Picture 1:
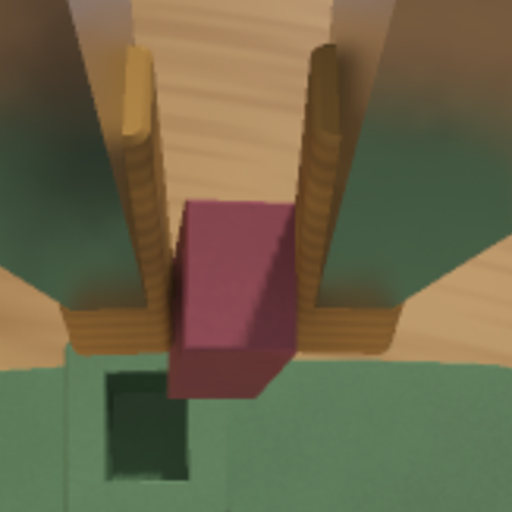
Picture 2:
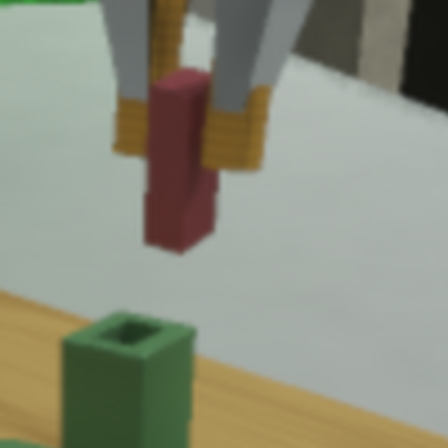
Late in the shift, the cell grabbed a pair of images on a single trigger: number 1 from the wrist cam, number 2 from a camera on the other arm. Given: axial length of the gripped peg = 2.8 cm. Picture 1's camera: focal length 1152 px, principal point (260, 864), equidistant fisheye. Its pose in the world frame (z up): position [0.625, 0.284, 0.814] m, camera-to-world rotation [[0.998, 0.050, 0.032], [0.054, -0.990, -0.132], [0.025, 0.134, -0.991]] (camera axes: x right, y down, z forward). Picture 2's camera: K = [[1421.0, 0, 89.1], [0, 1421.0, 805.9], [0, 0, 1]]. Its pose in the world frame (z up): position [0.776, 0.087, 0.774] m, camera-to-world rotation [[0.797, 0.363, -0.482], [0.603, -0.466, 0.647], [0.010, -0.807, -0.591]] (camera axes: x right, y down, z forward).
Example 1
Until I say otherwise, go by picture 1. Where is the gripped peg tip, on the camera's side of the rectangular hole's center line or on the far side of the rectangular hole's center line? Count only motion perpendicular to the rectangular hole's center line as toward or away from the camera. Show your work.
Picture 1: tip at (211, 339), rectangular hole at (145, 425)
Picture 2: tip at (179, 238), rectangular hole at (129, 332)
Let g be the gap along the axis, d the offset away from picture 1's camera, and s the offset to the right in picture 1
s ≈ 8.4 mm
In picture 1 it looks 6.6 mm out along the axis: 0.26 g + 0.96 d - 0.12 s = 6.6
In picture 2 it looks 17.0 mm out along the axis: 0.95 g + 0.28 d - 0.12 s = 17.0
Solving: g = 18.1 mm, d = 3.0 mm
So: Far side
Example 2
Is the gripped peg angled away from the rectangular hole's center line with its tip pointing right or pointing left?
Left
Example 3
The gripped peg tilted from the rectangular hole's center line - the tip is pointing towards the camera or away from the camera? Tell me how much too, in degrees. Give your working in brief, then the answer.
Tip at (211, 339)
20 mm back along its center line: (231, 297)
If it were straight, that would be at (208, 266)
The difference has a component of 32.4 px towards the camera
At about 10.81 px/mm, that's 32.4 / 10.81 = 3.0 mm
Its back end leans asin(3.0 / 20) = 9° that way, so its tip points away from the camera
So: Away, 9°
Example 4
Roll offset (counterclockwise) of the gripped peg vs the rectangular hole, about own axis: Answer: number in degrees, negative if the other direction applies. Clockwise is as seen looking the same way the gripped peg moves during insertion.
-1
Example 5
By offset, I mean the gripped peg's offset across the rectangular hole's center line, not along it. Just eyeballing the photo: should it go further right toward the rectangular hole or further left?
It should go further left.
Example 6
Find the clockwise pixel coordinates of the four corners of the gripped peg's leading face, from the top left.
(168, 280), (255, 282), (254, 399), (167, 399)
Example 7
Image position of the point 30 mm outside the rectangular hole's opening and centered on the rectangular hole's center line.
(121, 346)
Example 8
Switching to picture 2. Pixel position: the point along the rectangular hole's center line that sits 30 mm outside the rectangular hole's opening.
(133, 169)
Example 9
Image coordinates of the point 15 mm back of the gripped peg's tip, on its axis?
(183, 157)
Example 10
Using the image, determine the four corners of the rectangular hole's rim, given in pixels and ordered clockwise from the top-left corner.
(90, 336), (126, 319), (166, 328), (132, 345)
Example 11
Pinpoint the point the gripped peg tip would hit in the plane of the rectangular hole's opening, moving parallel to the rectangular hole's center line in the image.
(174, 333)
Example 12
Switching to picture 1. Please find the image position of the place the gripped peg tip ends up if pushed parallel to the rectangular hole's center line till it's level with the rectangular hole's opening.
(214, 387)
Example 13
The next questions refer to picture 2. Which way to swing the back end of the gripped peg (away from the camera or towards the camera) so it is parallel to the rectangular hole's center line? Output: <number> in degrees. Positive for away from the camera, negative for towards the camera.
10
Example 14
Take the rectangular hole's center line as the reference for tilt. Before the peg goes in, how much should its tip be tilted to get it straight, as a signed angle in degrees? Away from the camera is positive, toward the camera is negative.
-10°
